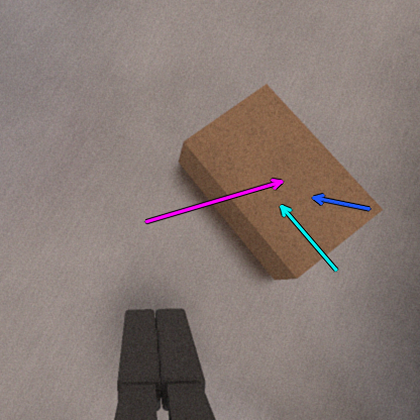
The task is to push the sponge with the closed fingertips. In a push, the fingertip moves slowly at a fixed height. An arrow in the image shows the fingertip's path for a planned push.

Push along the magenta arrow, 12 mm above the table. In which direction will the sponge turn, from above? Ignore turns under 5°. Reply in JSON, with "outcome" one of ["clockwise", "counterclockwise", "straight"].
{"outcome": "straight"}
